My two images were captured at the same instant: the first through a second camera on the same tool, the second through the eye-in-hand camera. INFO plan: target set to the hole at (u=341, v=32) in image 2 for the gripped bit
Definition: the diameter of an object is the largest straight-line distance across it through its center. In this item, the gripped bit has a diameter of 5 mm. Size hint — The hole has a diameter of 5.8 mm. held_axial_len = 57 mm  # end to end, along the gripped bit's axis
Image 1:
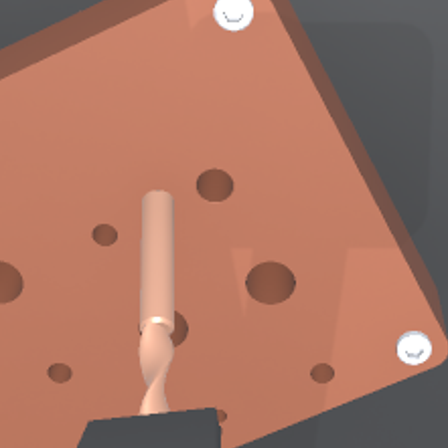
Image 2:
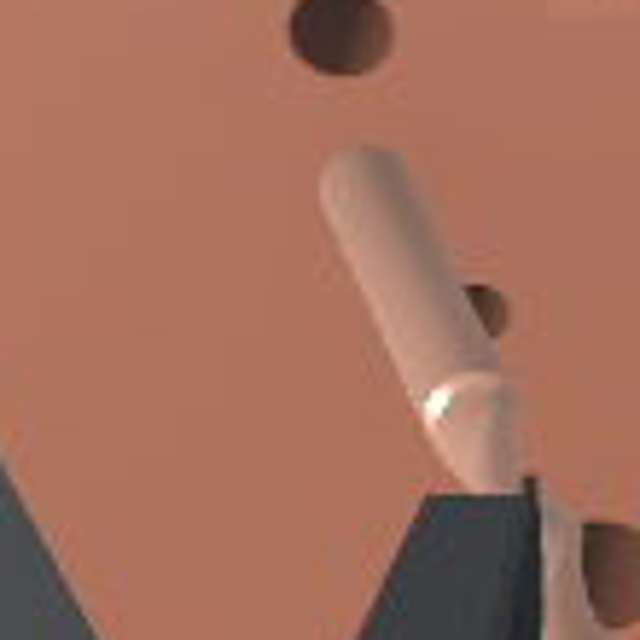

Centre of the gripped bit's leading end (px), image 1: (158, 198)
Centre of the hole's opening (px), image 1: (214, 186)
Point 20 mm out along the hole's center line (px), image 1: (208, 248)
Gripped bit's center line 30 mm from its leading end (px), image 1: (156, 355)
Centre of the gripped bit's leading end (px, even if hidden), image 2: (360, 179)
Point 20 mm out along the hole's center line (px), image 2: (282, 223)
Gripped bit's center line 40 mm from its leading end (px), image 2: (550, 577)
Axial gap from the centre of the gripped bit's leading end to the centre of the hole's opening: 0.9 mm
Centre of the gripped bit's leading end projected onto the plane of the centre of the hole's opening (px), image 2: (363, 171)
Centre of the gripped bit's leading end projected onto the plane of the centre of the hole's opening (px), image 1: (158, 196)
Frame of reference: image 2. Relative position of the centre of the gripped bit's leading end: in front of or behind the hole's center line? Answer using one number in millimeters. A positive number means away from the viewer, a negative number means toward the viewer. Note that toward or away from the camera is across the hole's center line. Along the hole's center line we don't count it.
8.4
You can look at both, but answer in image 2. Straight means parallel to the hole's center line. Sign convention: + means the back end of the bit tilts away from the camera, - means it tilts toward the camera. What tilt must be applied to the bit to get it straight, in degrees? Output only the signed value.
+7.5
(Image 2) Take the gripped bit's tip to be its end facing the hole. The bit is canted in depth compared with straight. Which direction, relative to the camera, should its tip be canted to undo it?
Toward the camera
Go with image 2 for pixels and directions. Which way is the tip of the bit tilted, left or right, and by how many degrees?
Left, 19.9 degrees
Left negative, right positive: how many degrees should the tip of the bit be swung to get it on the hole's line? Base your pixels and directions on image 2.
19.9°
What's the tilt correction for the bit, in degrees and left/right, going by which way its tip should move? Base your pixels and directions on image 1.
6.4° right
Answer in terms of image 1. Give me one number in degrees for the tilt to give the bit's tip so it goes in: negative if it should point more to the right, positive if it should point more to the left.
-6.4°
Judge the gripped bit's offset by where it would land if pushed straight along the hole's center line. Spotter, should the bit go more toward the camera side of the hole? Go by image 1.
Yes
